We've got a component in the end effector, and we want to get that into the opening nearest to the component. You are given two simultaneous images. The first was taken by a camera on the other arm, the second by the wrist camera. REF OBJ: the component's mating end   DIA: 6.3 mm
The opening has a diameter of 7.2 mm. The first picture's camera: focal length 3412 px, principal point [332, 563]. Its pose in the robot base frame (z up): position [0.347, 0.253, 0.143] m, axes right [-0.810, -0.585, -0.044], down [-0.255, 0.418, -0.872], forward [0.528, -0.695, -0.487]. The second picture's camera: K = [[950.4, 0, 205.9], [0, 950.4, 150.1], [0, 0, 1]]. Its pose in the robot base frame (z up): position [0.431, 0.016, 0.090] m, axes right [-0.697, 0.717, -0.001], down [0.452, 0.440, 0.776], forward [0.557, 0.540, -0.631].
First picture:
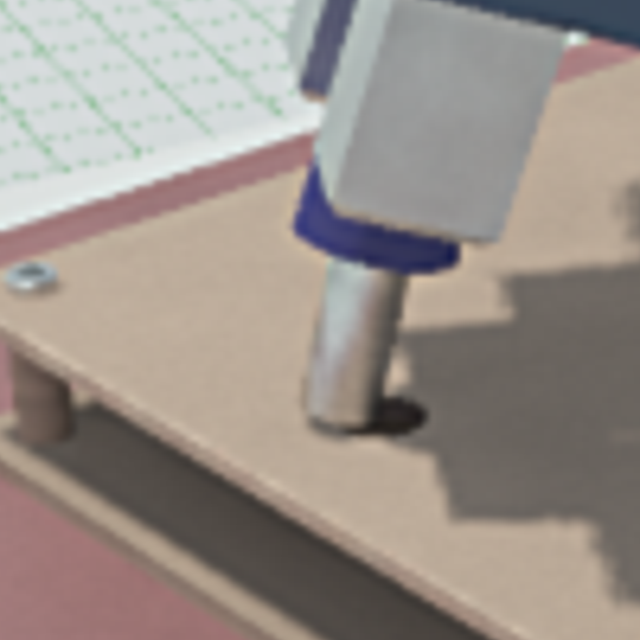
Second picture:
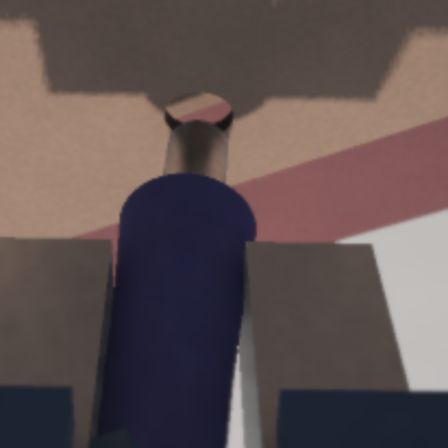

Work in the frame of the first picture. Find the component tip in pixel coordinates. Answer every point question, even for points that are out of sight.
[338, 410]
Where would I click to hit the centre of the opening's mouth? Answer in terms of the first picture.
[380, 417]
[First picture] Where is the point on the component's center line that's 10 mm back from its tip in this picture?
[365, 287]
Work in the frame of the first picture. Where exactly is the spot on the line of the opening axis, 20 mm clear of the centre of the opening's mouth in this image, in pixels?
[370, 173]
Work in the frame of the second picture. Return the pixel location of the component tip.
[198, 143]
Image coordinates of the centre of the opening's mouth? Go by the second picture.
[198, 116]
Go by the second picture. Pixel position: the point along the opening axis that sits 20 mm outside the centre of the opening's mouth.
[197, 285]
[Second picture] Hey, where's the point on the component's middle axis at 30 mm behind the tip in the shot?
[170, 363]
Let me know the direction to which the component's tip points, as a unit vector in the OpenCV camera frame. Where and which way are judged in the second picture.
[0.07, -0.58, 0.81]
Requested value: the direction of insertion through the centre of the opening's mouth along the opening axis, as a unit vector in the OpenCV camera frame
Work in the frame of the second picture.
[0.00, -0.78, 0.63]
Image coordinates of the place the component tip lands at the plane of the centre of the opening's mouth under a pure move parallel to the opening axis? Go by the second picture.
[198, 136]
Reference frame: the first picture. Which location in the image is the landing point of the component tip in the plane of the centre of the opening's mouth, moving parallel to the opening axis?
[338, 421]
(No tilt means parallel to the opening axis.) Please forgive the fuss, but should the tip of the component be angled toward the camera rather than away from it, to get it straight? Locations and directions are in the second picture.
Yes
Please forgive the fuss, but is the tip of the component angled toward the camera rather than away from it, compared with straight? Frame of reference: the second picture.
No
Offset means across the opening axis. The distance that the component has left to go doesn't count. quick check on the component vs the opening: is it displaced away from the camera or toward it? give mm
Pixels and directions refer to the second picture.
away from the camera, 3 mm
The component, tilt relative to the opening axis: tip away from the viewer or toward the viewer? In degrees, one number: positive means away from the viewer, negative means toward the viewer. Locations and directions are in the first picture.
-6
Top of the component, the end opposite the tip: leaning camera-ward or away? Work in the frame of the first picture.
Away
